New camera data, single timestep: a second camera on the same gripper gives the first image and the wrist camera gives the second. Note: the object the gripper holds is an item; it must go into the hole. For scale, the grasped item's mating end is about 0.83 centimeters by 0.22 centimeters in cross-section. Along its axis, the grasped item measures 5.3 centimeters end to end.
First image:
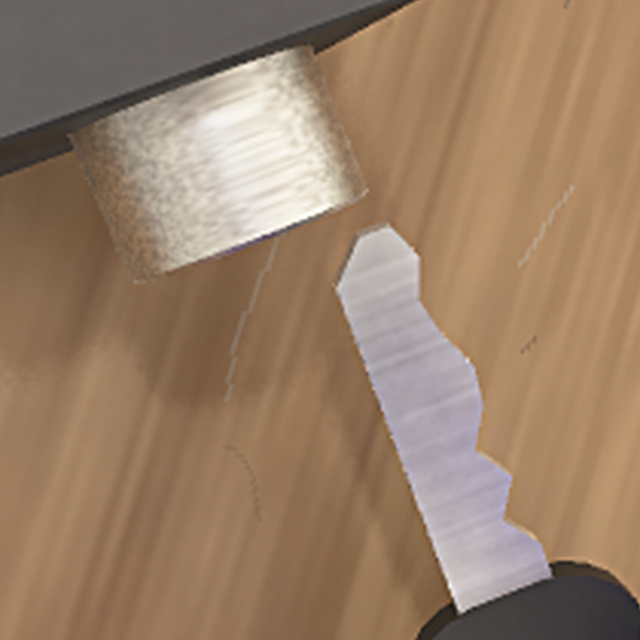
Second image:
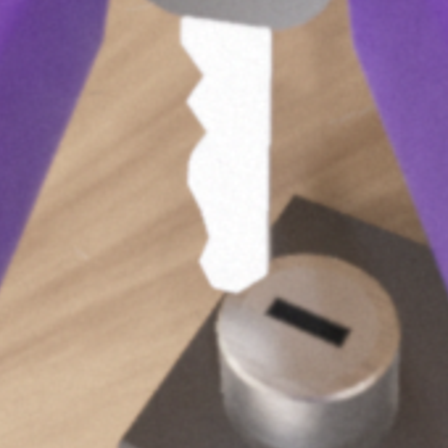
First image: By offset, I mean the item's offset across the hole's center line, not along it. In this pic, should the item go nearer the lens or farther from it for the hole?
Nearer
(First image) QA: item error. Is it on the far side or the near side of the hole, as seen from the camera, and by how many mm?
Far side, 1.4 mm
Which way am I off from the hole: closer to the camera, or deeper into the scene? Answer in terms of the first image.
Deeper into the scene.
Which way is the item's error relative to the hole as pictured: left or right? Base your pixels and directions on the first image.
Right
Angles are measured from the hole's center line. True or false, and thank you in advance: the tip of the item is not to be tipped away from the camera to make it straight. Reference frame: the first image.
False
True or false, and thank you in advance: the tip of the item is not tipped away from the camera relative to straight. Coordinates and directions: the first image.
True
